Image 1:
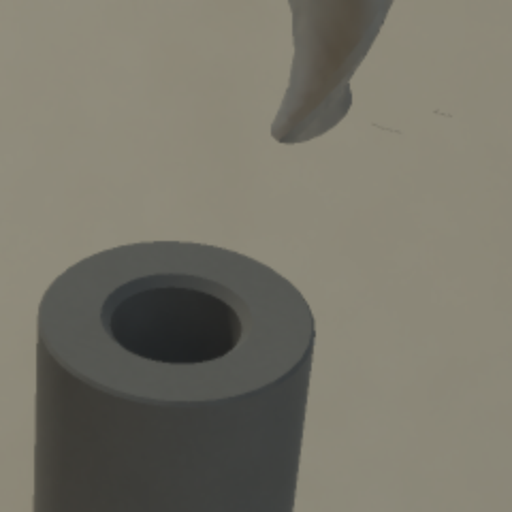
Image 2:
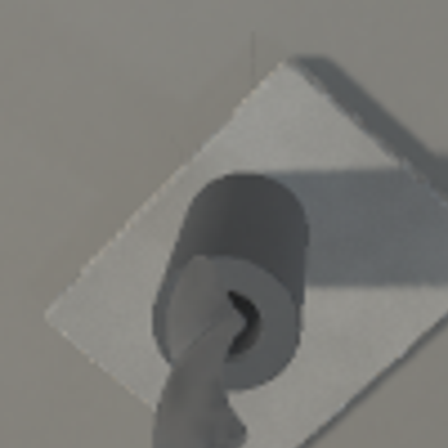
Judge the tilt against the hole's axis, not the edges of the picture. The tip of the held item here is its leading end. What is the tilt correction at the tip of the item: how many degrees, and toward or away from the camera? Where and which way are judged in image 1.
4° toward the camera
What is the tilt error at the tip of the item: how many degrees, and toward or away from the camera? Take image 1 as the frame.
4° away from the camera
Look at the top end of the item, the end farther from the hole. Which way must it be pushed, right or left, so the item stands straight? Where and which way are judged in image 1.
Left
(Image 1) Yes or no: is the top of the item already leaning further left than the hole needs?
no
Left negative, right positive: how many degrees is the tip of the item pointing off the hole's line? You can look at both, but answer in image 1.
-3°
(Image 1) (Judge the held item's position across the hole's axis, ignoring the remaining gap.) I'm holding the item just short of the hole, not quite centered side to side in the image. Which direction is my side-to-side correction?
Leftward.
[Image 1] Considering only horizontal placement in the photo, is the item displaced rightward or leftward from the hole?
It's displaced rightward.
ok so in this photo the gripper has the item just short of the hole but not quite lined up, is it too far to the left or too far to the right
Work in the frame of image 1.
too far to the right
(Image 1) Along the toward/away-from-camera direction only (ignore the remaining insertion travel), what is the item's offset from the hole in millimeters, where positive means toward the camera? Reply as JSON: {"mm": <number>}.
{"mm": -11.3}
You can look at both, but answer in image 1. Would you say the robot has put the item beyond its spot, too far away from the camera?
Yes
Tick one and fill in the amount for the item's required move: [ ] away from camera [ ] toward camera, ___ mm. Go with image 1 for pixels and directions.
Toward camera, 11.3 mm
